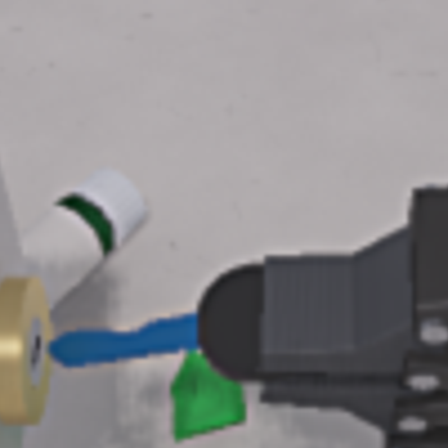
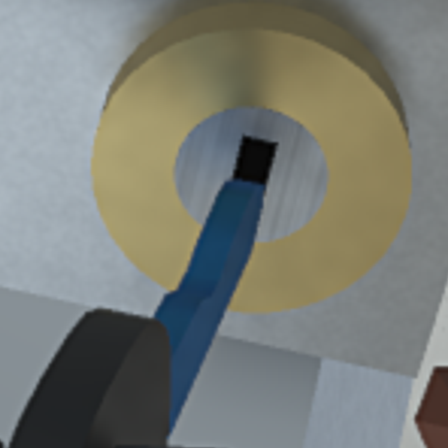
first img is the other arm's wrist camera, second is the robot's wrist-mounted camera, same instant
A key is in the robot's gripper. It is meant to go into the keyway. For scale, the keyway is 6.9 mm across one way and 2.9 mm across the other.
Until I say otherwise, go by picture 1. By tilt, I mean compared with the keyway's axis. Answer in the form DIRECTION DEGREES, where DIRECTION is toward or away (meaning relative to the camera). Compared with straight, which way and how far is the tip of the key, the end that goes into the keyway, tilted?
away 9

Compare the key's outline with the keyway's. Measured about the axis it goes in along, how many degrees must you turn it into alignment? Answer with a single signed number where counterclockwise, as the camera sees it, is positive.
-9 degrees

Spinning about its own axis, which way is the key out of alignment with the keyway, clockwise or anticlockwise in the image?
It's out anticlockwise.

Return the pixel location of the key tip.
(49, 351)

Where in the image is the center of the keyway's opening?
(36, 350)

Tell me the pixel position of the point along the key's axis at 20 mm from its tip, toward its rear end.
(160, 335)

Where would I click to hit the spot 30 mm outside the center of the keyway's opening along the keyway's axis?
(208, 351)

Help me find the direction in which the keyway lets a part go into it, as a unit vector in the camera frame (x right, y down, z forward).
[-1.00, 0.00, 0.03]

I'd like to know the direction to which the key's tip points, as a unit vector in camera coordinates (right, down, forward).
[-0.97, 0.14, 0.18]

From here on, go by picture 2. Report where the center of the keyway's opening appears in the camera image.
(250, 175)

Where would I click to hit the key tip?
(248, 193)

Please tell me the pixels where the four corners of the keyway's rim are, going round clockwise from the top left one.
(242, 134), (278, 142), (259, 216), (223, 208)

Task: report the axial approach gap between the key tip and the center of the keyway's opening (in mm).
2

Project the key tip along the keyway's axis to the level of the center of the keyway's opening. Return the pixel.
(249, 176)

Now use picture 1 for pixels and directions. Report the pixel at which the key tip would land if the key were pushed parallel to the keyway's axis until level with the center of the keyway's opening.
(36, 351)
